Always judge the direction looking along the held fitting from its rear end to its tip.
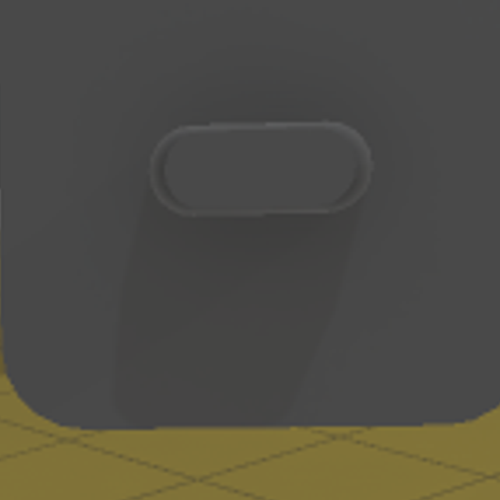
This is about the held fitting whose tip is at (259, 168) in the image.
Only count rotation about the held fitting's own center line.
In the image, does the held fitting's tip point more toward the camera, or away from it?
toward
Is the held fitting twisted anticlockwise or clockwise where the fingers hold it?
clockwise
